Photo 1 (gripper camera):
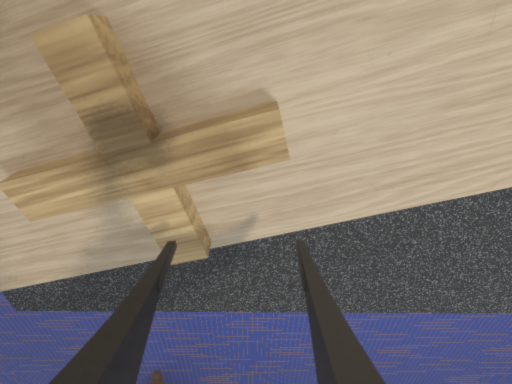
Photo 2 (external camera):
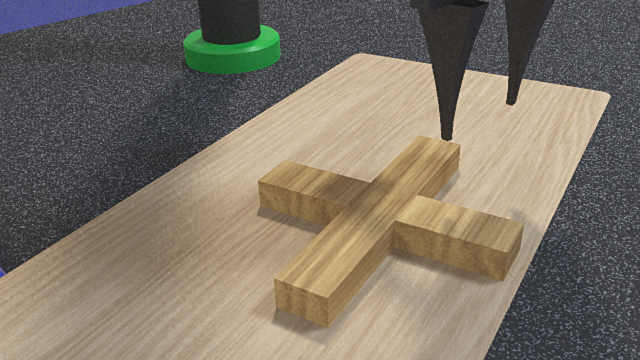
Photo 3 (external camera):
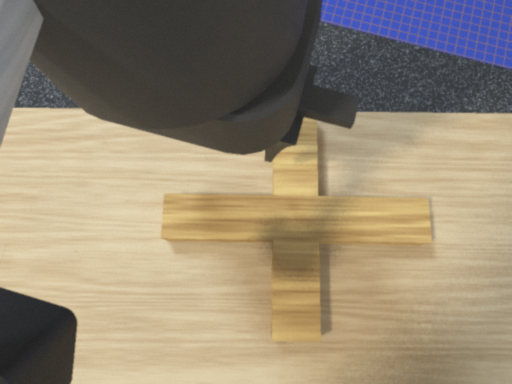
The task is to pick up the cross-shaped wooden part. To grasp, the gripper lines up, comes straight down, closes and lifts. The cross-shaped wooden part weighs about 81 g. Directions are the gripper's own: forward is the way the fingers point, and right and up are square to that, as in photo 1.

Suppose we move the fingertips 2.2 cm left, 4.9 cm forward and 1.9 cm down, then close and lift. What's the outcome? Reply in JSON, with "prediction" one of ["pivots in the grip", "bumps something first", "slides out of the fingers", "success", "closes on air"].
{"prediction": "bumps something first"}

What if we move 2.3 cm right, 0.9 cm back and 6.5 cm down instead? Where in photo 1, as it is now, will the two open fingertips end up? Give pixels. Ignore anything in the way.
(229, 337) and (328, 336)
